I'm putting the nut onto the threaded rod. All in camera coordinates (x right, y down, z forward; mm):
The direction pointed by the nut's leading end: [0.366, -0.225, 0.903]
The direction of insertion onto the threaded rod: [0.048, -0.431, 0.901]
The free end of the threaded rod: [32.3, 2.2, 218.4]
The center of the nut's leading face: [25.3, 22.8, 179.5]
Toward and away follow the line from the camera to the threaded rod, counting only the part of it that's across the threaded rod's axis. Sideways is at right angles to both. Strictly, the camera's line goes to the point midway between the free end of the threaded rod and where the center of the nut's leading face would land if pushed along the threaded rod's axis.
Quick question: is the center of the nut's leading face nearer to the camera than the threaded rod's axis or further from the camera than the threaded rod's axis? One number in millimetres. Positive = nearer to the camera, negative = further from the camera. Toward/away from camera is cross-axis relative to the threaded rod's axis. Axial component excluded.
-0.7
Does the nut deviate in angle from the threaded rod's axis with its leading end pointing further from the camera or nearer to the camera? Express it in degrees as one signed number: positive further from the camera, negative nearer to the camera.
15
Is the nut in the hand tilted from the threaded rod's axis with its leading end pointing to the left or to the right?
Right
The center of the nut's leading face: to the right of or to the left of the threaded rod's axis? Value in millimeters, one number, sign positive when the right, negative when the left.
-5.1
